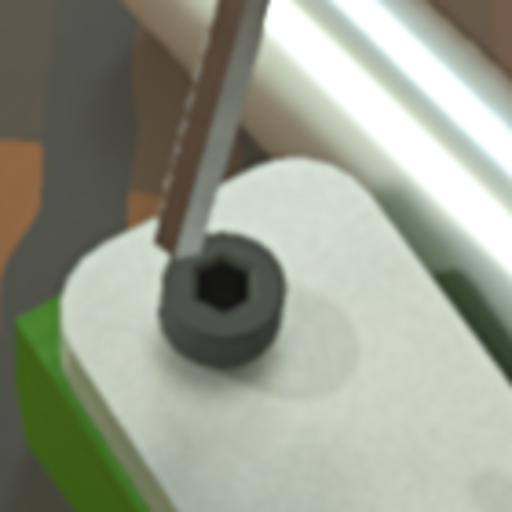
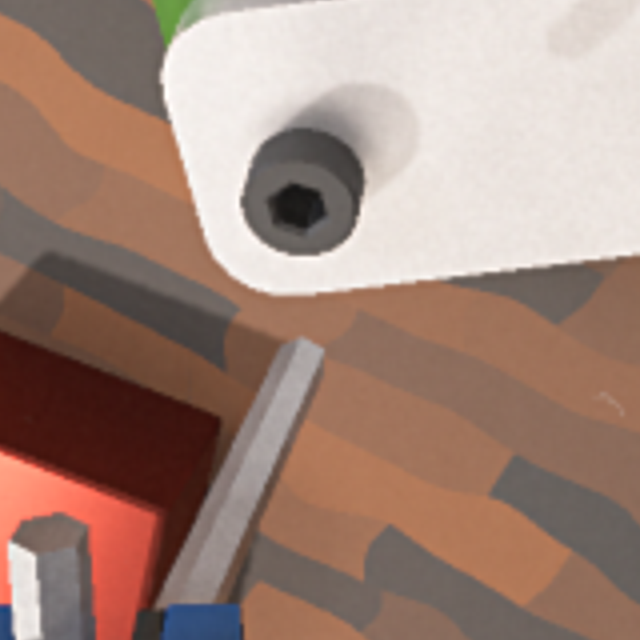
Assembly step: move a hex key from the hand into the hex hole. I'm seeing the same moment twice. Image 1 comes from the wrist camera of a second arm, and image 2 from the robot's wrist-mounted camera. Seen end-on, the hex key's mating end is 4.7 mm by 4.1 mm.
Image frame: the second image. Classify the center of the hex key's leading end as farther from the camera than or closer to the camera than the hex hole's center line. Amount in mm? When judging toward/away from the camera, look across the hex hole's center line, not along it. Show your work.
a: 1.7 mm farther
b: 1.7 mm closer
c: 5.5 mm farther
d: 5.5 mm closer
The second image: leading end at (303,358), hex hole at (299,209)
The first image: leading end at (177,239), hex hole at (224,283)
Let g be the gap along the axis, d the offset away from the second image's camera, and s the offset to the right in the second image
s ≈ 3.5 mm
In the second image it looks 13.1 mm out along the axis: 0.55 g + 0.83 d - 0.01 s = 13.1
In the first image it looks -4.4 mm across the axis (right is positive): -0.97 d + 0.26 s = -4.4
Solving: g = 15.6 mm, d = 5.5 mm
Final answer: c
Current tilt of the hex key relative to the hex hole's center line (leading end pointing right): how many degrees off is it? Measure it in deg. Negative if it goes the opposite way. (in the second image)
6
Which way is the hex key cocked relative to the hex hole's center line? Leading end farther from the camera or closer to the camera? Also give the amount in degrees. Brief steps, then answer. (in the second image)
If it were straight, the hex key would be seen about 38° from end-on
It's seen about 30° from end-on
Its tail end leans 38 - 30 = 8° closer to the camera, so its leading end points farther from the camera
Final answer: farther, 8°
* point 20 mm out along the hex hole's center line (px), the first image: (238,171)
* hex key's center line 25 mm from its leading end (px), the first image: (231,48)
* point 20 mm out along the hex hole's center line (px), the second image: (269,332)
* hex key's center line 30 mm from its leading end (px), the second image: (222,535)
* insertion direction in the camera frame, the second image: [0.04, -0.50, 0.87]
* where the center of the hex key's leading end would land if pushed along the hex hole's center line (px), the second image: (324,262)
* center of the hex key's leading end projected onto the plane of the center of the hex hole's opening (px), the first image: (169,324)
